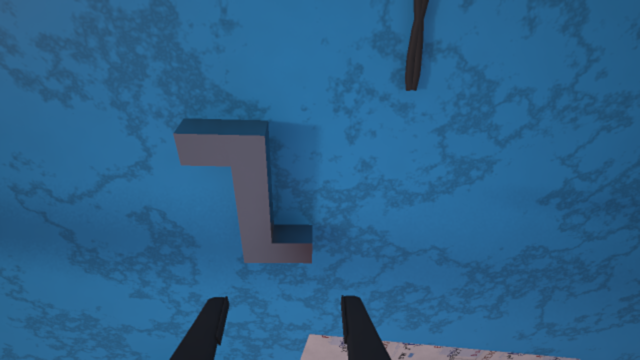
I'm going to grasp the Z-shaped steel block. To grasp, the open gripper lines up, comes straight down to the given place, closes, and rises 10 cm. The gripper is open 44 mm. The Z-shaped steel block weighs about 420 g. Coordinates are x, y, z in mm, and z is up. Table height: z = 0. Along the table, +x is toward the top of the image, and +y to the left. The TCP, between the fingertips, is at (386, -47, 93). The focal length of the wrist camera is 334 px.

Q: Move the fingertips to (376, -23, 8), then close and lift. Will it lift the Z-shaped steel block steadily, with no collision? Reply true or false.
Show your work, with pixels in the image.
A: Open fingertips: (218, 189) and (290, 189)
Their height above the table: 8 mm
Way in: clear.
The fingers overlap it by 10 mm from their tips.
Width at the pads: 19 mm
Once gripped, the pads press on it head-on.
Weight: about 420 g
Center of mass: (255, 198), 6 mm horizontally from the middle of where it's gripped
The pads can hold that.
Answer: true

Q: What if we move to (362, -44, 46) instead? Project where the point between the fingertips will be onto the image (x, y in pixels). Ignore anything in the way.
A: (286, 250)

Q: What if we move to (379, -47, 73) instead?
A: (288, 270)

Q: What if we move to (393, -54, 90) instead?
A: (302, 283)

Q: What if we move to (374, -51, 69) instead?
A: (298, 271)
